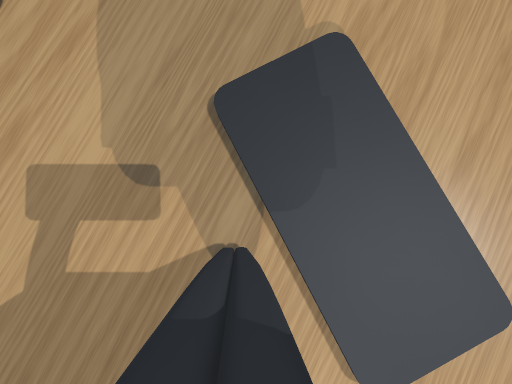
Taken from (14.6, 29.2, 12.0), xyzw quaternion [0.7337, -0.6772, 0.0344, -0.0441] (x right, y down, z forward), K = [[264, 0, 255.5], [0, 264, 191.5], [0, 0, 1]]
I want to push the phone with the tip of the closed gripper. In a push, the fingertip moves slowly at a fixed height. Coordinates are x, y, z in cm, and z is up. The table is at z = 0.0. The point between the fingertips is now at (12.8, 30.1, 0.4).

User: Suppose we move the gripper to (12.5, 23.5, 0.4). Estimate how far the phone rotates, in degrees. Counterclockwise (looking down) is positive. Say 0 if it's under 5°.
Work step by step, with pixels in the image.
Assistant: The push goes from (235, 263) to (389, 283).
In the image, it goes mostly right.
The center of mass is at (352, 201).
The push's line passes below the center of mass.
Pushing right, below the center of mass, turns it counterclockwise.
Answer: 27
